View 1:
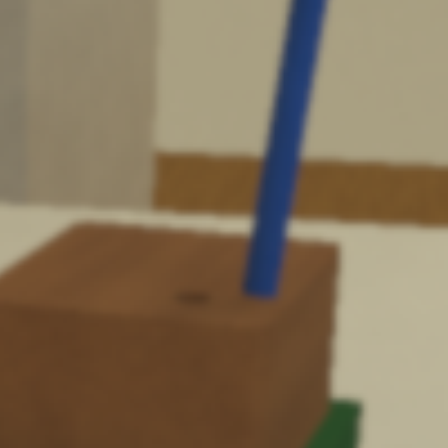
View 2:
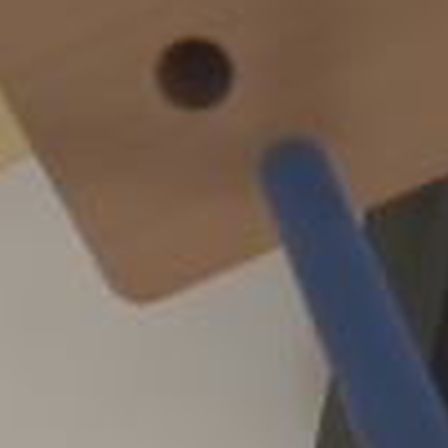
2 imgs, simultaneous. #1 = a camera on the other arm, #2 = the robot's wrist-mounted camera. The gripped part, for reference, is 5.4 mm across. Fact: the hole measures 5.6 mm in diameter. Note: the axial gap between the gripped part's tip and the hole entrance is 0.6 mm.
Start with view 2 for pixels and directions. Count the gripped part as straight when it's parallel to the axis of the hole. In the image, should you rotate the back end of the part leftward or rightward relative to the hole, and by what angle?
Leftward, 10.0°
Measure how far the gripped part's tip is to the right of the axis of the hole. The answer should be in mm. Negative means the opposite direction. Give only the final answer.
+8
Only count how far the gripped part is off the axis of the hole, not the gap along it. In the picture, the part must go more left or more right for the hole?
More left
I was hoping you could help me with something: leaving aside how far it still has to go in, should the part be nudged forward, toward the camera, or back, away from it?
forward
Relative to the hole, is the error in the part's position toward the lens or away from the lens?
Away from the lens
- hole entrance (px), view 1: (191, 297)
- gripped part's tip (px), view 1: (258, 294)
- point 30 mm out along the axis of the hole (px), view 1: (200, 92)
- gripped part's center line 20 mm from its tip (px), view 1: (281, 159)
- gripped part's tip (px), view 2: (293, 171)
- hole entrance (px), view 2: (194, 74)
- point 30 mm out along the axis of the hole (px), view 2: (166, 233)
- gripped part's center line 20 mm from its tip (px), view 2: (340, 282)
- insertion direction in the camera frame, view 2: [-0.04, -0.30, 0.95]
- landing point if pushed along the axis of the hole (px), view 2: (293, 168)
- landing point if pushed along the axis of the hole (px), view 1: (258, 298)
